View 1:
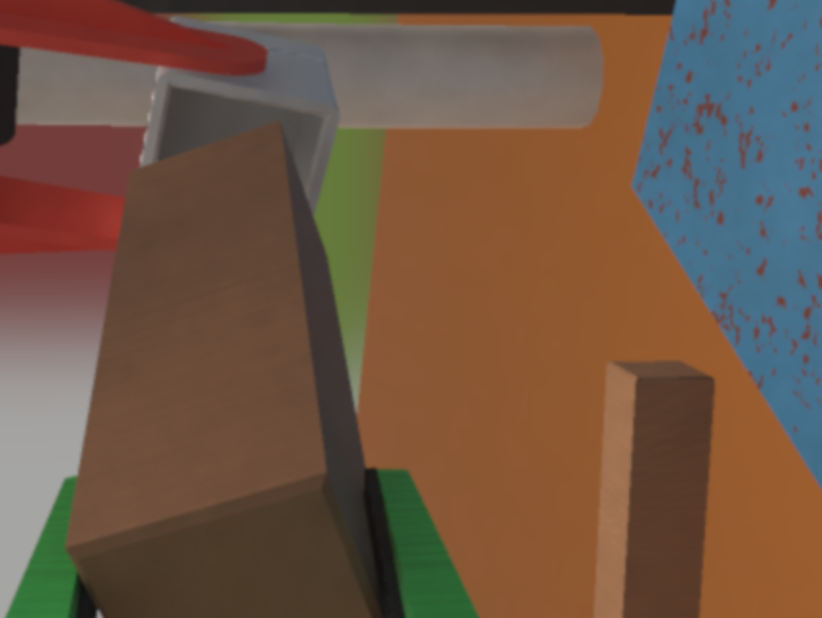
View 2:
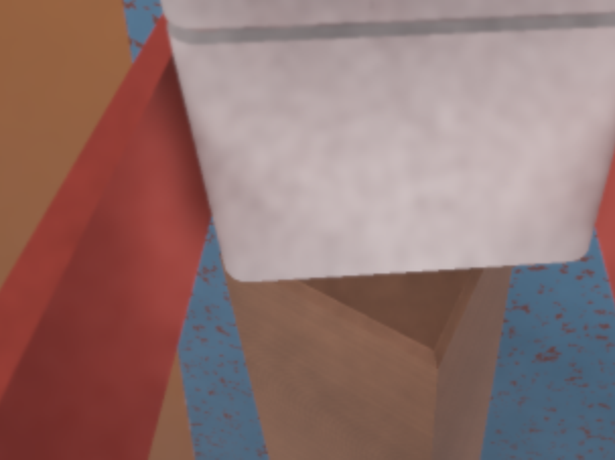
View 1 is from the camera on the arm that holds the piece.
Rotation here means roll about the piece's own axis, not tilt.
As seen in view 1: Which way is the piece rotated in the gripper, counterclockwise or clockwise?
Counterclockwise
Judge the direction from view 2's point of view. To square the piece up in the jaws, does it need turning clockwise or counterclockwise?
Counterclockwise
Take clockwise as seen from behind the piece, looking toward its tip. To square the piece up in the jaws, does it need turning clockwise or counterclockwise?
Clockwise
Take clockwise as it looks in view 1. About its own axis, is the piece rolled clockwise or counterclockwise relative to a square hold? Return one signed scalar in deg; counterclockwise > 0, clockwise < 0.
+18
